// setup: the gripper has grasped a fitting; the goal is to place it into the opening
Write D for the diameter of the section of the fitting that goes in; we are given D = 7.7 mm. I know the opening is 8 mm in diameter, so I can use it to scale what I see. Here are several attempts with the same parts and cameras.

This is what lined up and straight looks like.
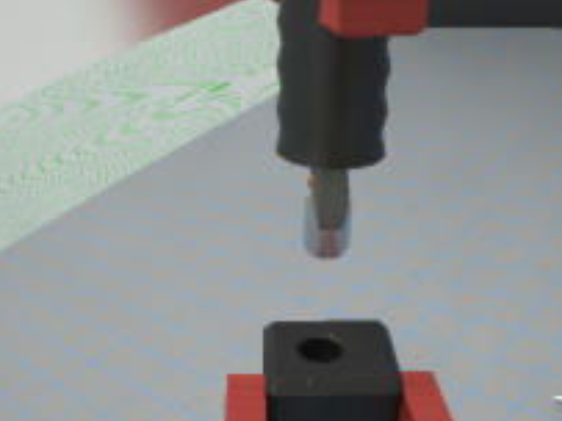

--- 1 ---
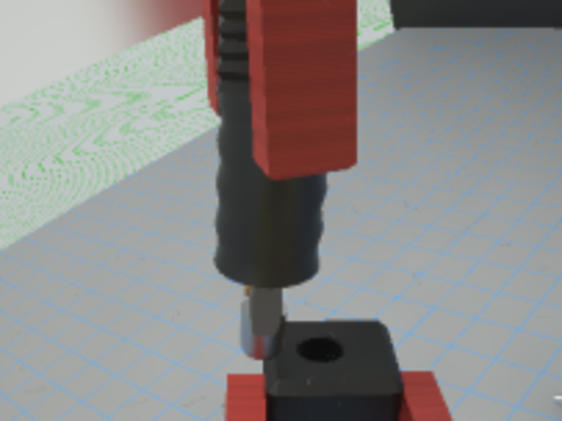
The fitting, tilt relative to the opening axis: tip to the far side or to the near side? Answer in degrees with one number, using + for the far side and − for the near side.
+0.1
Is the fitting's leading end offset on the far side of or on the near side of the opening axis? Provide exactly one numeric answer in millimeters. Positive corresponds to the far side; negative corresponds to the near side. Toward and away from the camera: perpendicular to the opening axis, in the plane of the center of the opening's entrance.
-4
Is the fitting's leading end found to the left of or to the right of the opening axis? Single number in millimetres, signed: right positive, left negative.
-10
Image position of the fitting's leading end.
(261, 349)
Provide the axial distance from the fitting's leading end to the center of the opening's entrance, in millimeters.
2

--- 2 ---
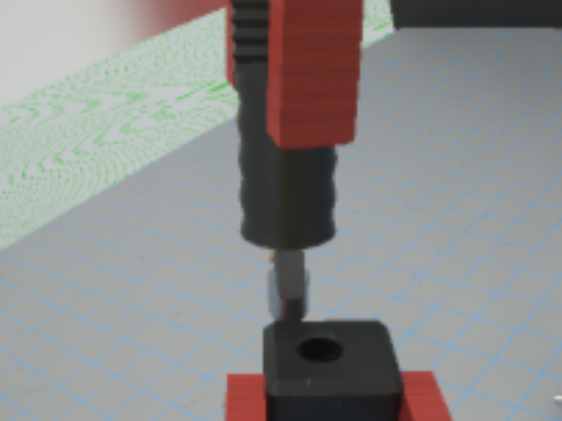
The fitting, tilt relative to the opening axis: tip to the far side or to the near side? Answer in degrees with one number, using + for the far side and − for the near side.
-2.6
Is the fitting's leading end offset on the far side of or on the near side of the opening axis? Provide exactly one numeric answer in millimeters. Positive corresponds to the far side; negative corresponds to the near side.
+9
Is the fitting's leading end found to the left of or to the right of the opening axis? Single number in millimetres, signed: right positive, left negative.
-6
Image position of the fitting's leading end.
(288, 315)
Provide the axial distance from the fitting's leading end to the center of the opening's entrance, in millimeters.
1

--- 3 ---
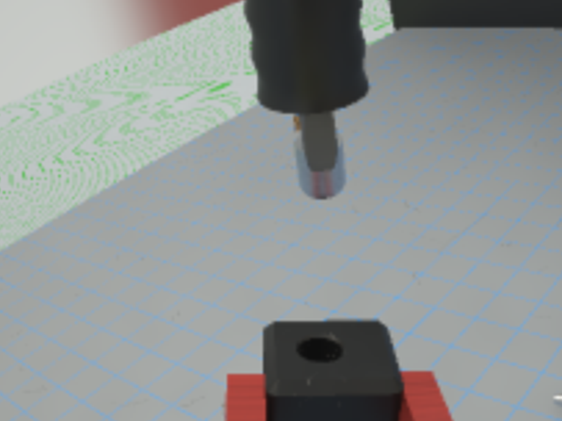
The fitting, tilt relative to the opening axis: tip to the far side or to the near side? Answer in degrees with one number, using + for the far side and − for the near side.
+8.1
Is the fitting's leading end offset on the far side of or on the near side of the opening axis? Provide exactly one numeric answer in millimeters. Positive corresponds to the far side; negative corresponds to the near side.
+3
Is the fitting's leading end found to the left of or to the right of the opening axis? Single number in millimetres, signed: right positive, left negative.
-1
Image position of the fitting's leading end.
(323, 188)
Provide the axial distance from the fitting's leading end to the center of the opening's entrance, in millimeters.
29

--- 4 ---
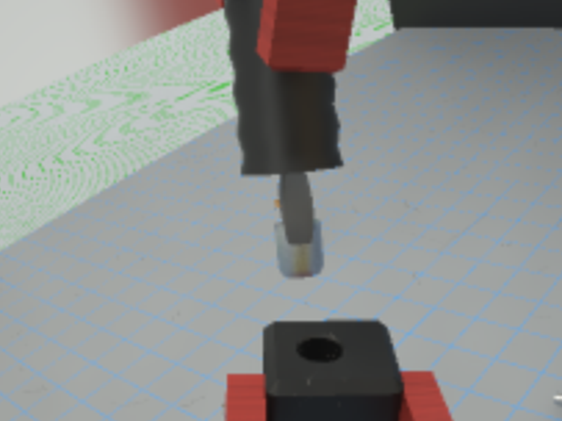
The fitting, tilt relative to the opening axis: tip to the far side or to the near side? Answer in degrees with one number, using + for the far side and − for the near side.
-18.1
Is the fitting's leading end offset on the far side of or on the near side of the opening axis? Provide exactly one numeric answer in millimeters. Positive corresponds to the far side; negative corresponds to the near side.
0
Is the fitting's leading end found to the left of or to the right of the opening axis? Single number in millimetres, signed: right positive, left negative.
-4
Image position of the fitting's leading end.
(302, 274)
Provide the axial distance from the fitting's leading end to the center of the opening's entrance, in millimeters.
15

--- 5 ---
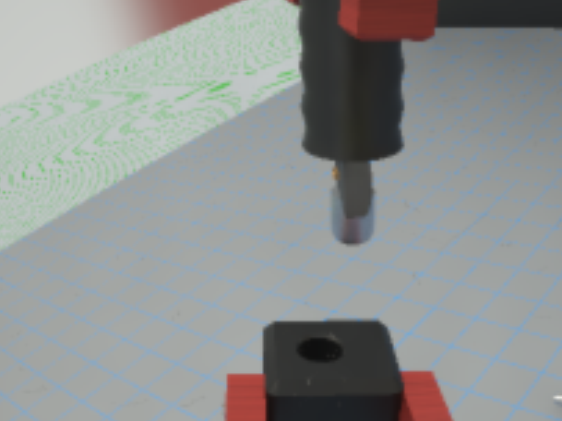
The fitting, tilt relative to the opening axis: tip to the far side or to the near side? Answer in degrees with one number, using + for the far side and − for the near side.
+0.6
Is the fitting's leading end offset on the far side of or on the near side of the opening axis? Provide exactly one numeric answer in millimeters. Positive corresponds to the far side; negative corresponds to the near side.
+10
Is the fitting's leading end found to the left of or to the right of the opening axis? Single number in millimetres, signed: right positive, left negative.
+4
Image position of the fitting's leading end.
(352, 236)
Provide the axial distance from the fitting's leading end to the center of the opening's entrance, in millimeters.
18

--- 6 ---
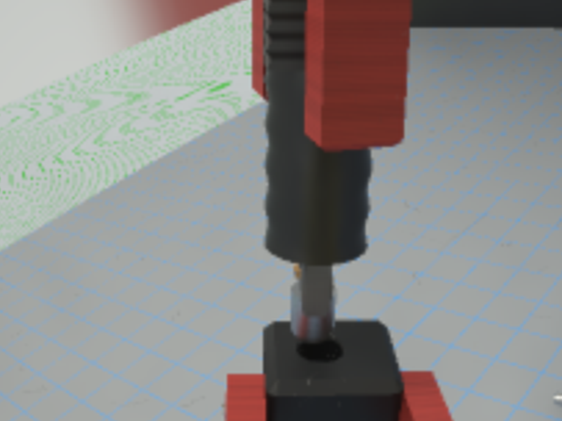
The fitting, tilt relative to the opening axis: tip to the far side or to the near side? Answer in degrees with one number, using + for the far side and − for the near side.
-2.5
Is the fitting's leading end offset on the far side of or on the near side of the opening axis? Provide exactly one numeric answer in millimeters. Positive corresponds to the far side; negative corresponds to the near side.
-1
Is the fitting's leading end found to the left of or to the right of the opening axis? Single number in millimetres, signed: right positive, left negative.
-2
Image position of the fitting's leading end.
(311, 333)
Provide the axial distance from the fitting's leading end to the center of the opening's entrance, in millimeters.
3

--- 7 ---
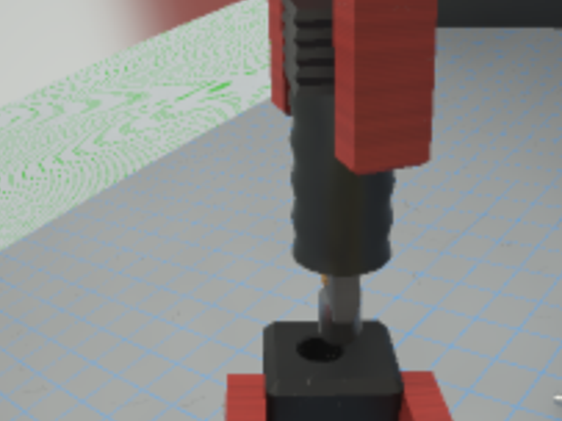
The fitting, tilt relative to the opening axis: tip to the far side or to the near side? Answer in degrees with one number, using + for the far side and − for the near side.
+0.8
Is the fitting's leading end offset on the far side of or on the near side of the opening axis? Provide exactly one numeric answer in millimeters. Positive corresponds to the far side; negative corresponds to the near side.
+4
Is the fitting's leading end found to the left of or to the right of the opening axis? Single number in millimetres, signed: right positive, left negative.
+3
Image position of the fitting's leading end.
(339, 335)
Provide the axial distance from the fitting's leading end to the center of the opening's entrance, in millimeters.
0
